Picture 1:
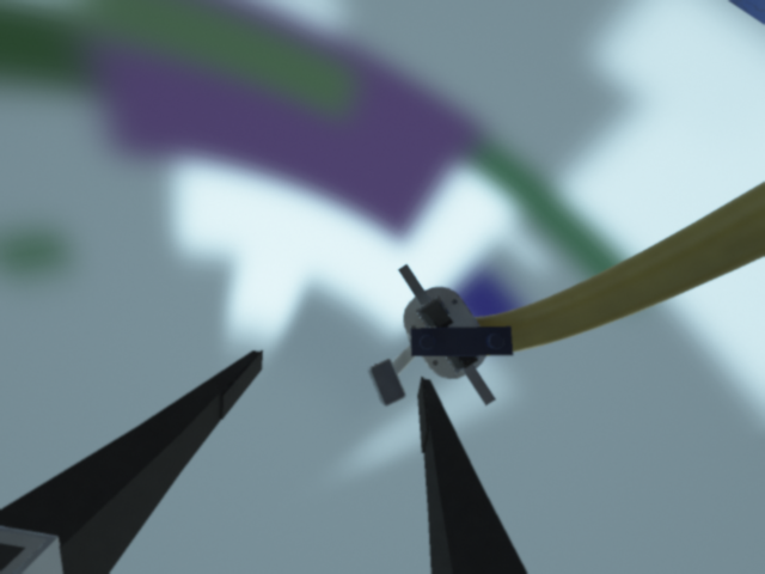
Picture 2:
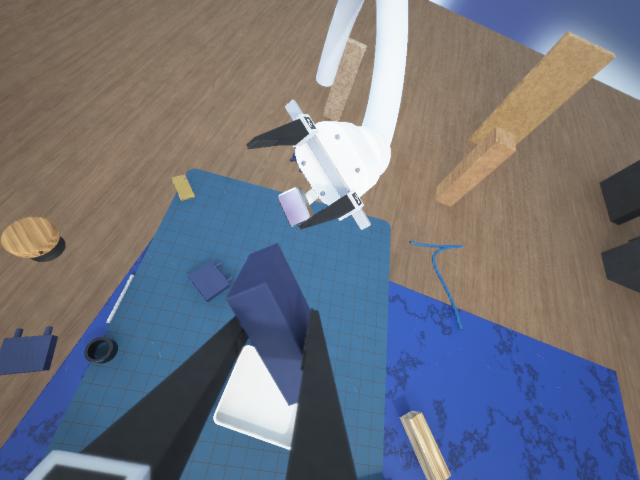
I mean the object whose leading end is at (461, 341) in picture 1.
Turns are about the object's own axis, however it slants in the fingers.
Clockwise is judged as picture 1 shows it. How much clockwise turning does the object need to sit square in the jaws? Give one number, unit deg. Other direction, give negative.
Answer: -31
